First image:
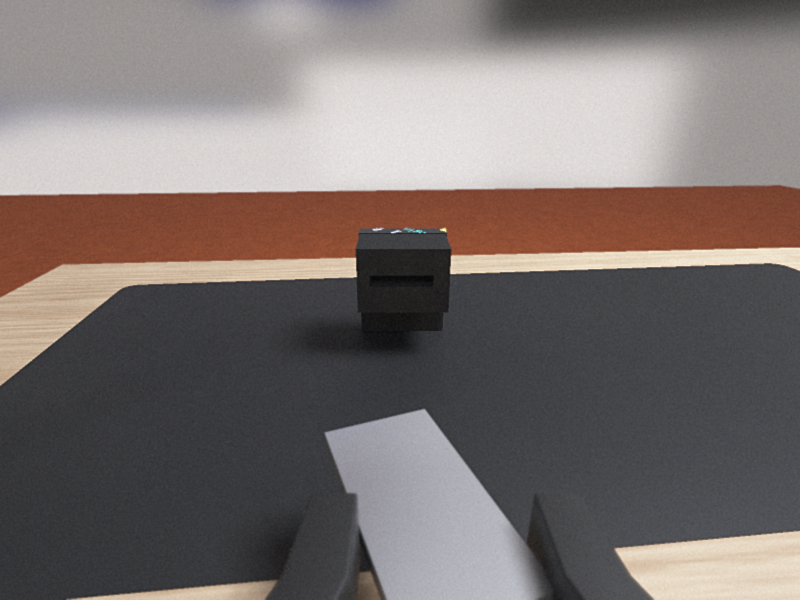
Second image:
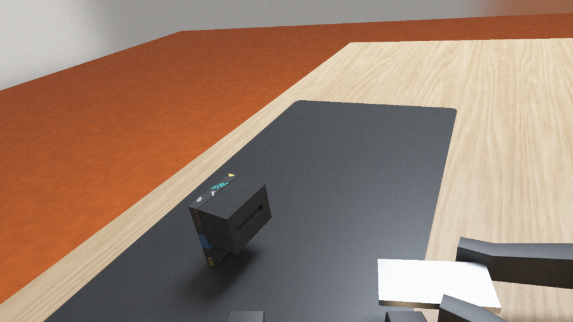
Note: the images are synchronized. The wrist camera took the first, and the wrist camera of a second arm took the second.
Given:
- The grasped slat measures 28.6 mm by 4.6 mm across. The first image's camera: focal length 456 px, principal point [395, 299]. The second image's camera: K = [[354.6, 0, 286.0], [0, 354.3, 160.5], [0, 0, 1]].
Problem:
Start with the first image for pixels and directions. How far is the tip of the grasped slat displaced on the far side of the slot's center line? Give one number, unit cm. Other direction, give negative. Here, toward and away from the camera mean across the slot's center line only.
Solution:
+0.72
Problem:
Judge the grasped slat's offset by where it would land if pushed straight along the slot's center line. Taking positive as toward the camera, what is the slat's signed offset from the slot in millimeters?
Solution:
-7.2 mm
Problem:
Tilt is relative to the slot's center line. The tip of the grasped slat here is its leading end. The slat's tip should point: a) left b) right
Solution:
b
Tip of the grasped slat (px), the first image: [376, 427]
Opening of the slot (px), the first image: [401, 281]
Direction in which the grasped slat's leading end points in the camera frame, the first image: [-0.36, -0.34, 0.87]
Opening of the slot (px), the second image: [250, 218]
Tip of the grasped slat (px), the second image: [378, 280]
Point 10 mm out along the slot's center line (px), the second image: [261, 222]
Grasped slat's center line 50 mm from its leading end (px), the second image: [477, 286]
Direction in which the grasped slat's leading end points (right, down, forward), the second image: [-0.97, 0.03, 0.24]
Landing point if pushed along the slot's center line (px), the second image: [245, 233]
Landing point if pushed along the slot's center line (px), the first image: [384, 295]
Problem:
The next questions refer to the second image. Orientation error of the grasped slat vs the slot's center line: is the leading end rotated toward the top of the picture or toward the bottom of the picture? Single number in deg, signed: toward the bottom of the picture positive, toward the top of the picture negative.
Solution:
+17
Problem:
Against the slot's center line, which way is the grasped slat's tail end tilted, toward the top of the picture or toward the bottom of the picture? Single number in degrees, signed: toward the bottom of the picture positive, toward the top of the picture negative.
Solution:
-17
